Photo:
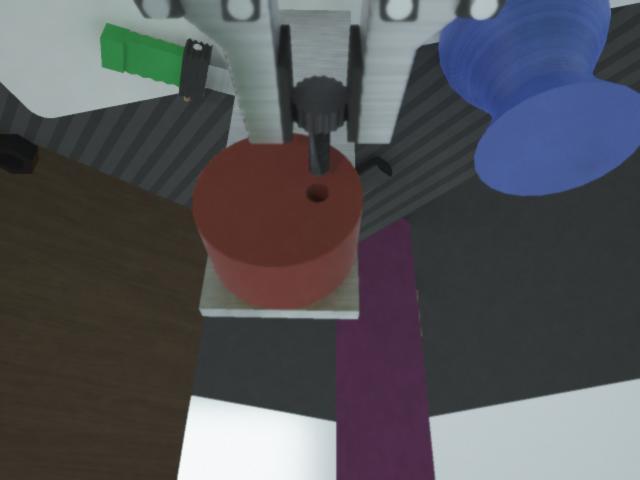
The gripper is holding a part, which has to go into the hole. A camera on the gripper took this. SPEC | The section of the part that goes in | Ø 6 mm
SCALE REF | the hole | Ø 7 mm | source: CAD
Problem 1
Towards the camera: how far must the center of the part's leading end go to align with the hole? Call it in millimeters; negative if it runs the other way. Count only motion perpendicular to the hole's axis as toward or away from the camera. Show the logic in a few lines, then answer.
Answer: Tip at [318, 169], hole at [317, 192]
Gap along the axis ≈ 4.9 mm
Pushed straight in, it lands at [318, 180]
Its miss has a component of 12.7 px away from the camera
Scale that way ≈ 2.64 px/mm
Offset = 12.7 / 2.64 = 4.8 mm
=> 4.8

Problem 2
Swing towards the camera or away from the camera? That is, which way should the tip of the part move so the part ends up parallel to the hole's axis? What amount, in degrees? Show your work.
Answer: Tip at [318, 169]
20 mm back along its center line: [319, 117]
If it were straight, that would be at [319, 117]
The difference has a component of 0.0 px towards the camera
At about 2.77 px/mm, that's 0.0 / 2.77 = 0.0 mm
Its rear end leans asin(0.0 / 20) = 0° that way
=> 0°

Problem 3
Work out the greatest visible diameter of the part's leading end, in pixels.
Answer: 20 px

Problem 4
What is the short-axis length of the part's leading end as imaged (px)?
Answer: 15 px

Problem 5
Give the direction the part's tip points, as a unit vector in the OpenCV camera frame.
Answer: [-0.01, 0.53, 0.85]

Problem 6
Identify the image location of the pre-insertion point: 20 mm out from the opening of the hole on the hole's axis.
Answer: [317, 145]

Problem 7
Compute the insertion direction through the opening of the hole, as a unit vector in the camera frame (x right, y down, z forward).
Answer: [0.00, 0.53, 0.85]

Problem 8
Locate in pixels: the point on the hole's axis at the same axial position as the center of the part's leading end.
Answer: [317, 182]
